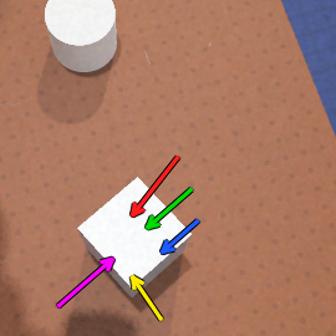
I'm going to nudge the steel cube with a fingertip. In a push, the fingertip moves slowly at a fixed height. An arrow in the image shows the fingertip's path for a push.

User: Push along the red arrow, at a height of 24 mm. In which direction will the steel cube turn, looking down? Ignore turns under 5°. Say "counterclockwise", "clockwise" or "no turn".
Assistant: counterclockwise
